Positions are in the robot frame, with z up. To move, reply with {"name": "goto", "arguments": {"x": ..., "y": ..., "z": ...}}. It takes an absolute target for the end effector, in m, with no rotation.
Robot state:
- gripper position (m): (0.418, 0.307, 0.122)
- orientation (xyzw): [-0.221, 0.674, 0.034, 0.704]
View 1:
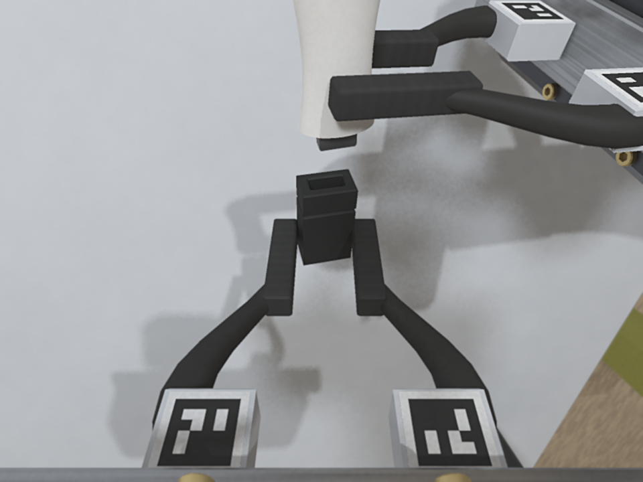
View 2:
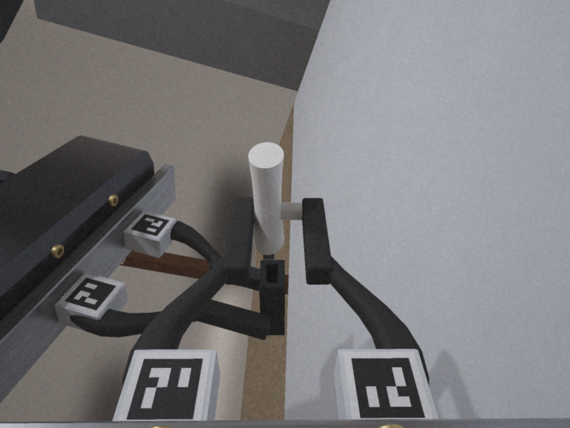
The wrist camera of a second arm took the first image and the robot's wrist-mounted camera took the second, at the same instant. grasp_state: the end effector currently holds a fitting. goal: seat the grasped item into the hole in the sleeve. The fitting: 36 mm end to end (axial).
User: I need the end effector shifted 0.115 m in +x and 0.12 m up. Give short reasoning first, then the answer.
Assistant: Now at (0.418, 0.307, 0.122)
Move by (0.115, 0.000, 0.120)
x: 0.418 + 0.115 = 0.533
y: 0.307 + 0.000 = 0.307
z: 0.122 + 0.120 = 0.242
So: {"name": "goto", "arguments": {"x": 0.533, "y": 0.307, "z": 0.242}}

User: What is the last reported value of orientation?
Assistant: [-0.221, 0.674, 0.034, 0.704]
